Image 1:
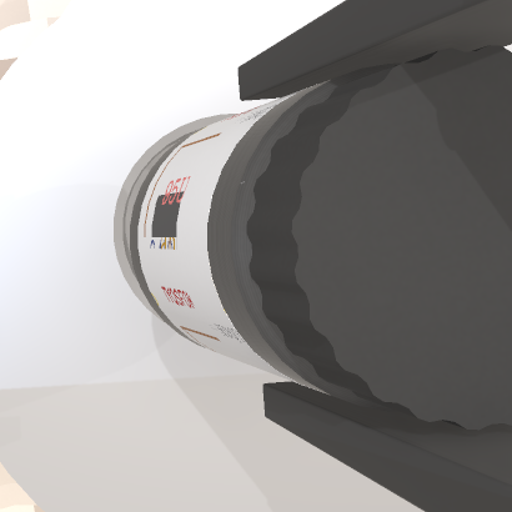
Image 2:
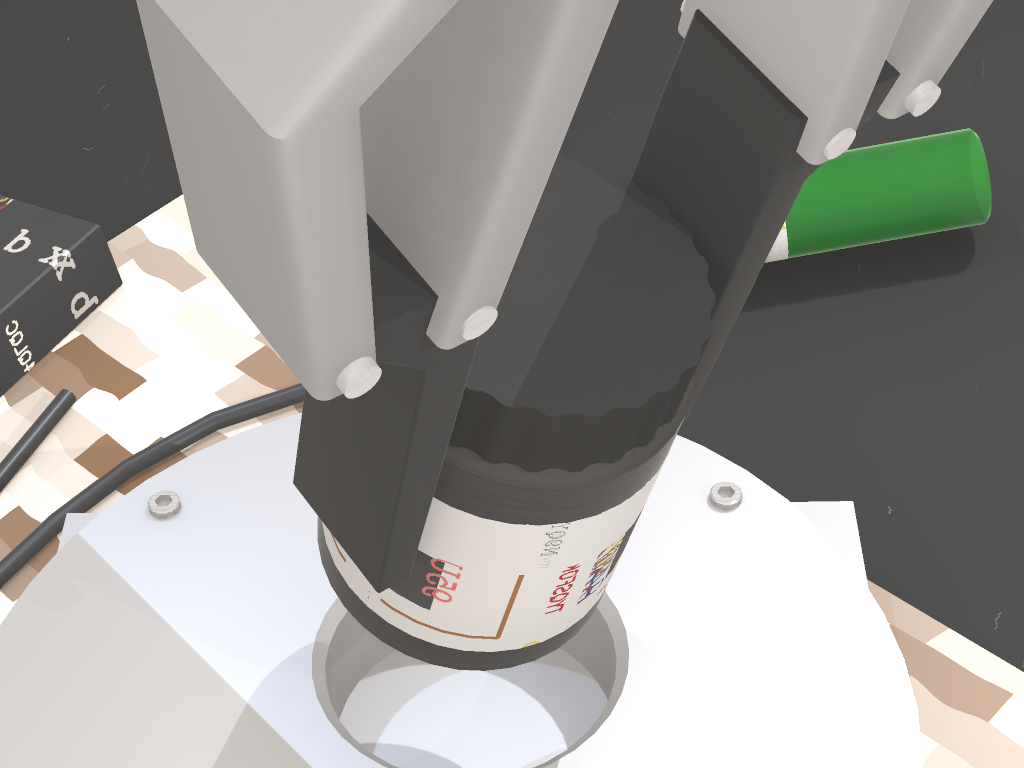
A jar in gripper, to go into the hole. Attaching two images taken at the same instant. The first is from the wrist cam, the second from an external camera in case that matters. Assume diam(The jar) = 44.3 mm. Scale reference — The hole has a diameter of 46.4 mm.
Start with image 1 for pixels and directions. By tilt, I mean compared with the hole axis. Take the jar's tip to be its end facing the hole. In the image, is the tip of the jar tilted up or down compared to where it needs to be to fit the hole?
down
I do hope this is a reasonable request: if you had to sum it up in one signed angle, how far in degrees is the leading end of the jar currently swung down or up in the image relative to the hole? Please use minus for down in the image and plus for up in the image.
-3.9°
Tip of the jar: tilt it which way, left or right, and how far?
16.7° to the right
